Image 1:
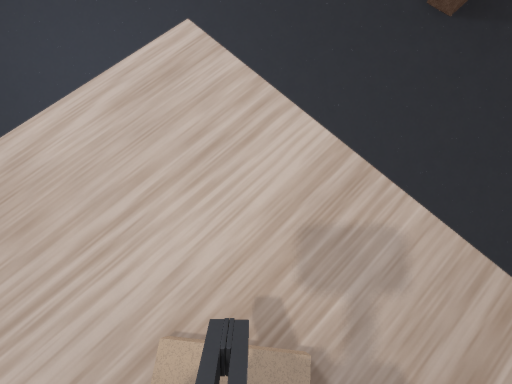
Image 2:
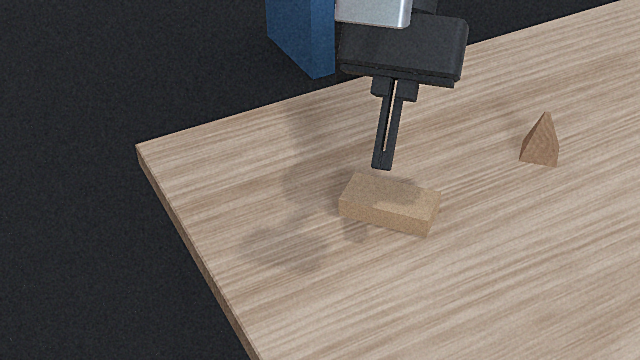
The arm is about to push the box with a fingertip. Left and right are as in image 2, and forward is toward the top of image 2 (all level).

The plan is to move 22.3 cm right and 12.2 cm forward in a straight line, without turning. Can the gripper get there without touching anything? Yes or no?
Yes
